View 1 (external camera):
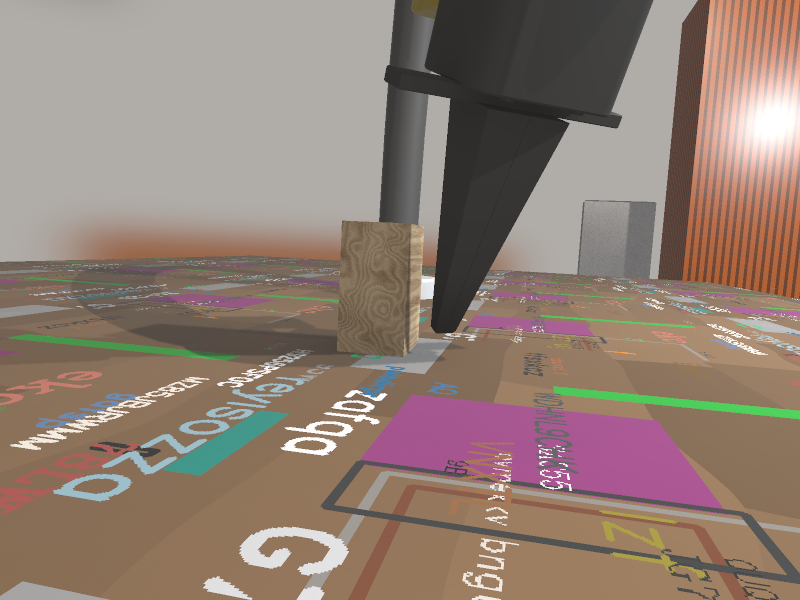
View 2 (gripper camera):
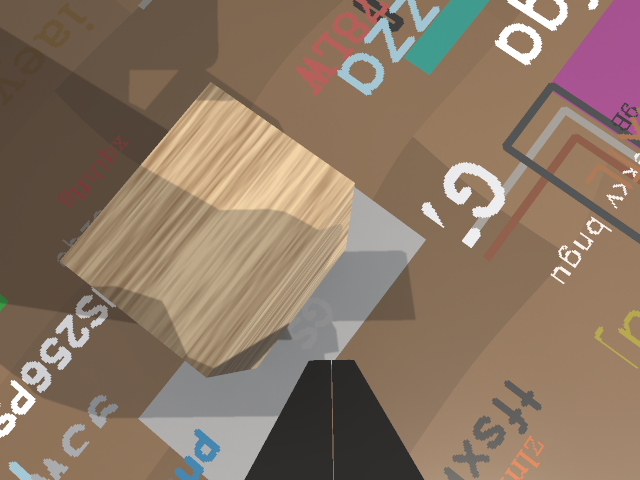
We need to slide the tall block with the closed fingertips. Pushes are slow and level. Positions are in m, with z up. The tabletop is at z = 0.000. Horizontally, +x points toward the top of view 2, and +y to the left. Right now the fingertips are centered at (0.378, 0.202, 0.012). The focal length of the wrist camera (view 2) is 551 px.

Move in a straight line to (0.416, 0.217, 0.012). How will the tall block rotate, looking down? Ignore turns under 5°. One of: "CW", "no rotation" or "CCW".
CCW

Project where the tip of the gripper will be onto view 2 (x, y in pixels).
(278, 227)

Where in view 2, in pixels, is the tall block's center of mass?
(238, 253)

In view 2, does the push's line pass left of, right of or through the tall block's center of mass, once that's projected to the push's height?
Right of it

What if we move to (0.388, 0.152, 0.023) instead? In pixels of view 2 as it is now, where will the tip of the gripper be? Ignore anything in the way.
(535, 327)
